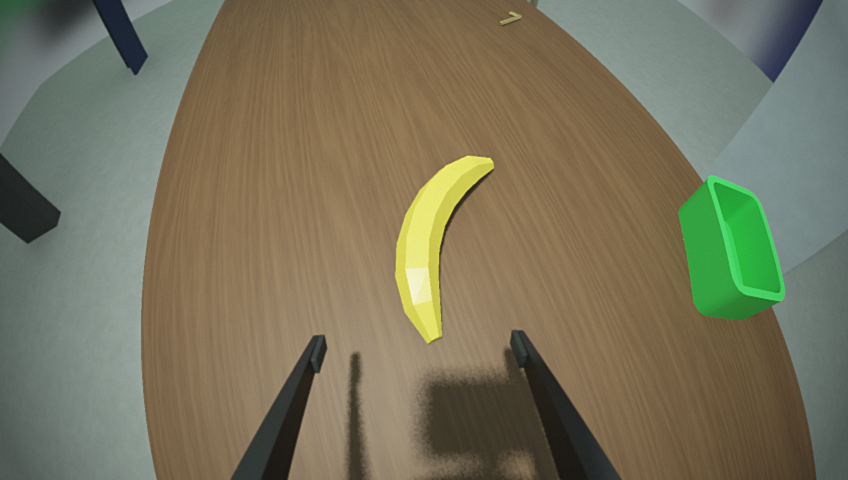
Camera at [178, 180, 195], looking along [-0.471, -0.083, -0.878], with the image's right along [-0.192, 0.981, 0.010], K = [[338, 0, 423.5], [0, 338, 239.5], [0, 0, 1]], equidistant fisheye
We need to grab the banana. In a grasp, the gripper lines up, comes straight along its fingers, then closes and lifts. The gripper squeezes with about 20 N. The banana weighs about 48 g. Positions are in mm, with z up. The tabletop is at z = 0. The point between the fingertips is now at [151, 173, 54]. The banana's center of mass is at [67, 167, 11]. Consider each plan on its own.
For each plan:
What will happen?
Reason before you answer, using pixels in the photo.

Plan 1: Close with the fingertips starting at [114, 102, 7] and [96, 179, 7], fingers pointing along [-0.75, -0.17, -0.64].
Open fingertips: [317, 273] and [445, 270]
Their height above the table: 7 mm
Way in: clear.
The fingers overlap it by 23 mm from their tips.
Width at the pads: 25 mm
Once gripped, the pads press on it about 10° from head-on.
Weight: about 48 g
Center of mass: [435, 224]
The pads can hold that.
Answer: It's held firmly, and lifts cleanly.

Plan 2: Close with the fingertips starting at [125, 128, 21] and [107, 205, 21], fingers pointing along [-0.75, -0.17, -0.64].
Open fingertips: [347, 290] and [490, 286]
Their height above the table: 21 mm
Way in: clear.
The fingers overlap it by 1 mm from their tips.
They meet a corner or a slope.
That's too steep for friction to hold.
Answer: It slips out as the fingers close.
